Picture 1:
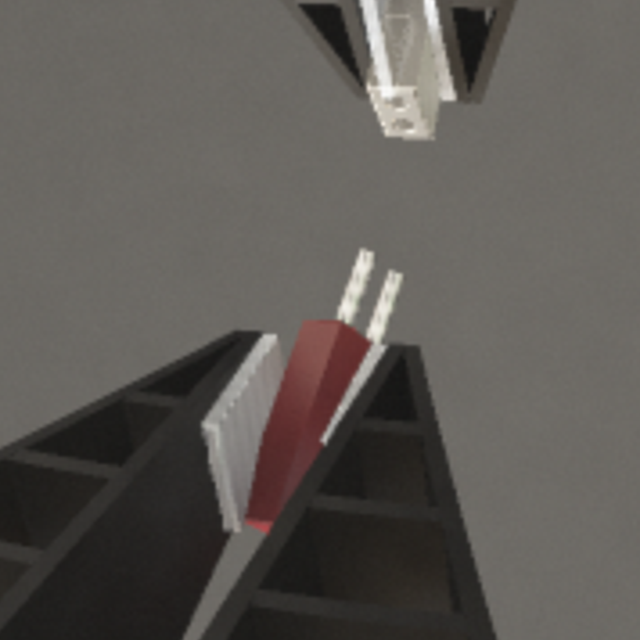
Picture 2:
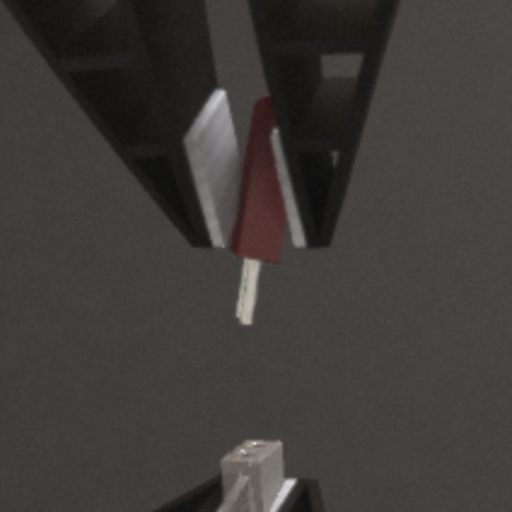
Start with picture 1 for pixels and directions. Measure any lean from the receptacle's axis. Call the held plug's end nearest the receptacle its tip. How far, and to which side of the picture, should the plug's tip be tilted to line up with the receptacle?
9° to the left
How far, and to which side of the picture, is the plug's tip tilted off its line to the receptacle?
9° to the right
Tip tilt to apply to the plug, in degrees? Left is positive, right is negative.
+9°
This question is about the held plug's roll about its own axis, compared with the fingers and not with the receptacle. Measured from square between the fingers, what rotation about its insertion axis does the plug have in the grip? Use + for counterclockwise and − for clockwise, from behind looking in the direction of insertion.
28°
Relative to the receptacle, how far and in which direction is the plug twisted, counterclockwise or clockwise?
It's twisted 28° counterclockwise.
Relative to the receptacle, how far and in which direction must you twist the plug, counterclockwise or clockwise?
Twist it 28° clockwise.
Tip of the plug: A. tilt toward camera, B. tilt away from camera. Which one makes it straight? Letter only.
B
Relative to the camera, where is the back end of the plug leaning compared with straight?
Away from the camera
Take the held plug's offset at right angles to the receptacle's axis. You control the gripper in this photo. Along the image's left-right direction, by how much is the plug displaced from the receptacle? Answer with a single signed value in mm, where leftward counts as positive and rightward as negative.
-1 mm
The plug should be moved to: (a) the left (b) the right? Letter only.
a
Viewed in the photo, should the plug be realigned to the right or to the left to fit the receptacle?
Left
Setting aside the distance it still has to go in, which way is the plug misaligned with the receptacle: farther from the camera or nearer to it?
Farther
